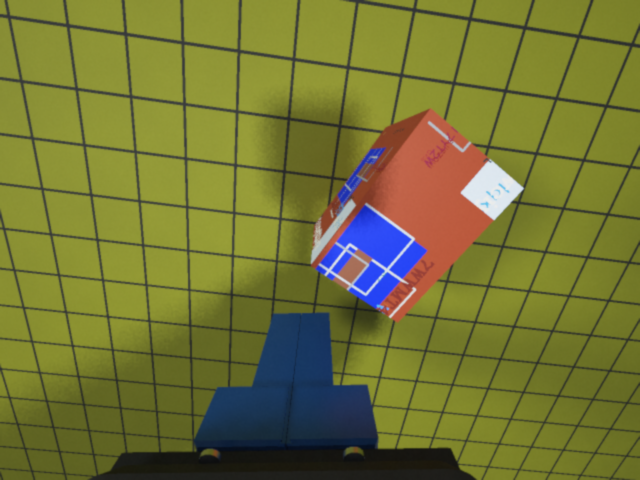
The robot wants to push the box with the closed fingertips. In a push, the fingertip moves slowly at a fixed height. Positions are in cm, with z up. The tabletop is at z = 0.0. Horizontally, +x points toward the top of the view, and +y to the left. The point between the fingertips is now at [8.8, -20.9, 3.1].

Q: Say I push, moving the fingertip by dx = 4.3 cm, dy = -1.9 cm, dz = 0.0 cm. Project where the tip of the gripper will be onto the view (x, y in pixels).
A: [342, 243]

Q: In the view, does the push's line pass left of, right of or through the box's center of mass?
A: Left of it

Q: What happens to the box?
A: It slides, and turns clockwise by about 5° (seen from above).
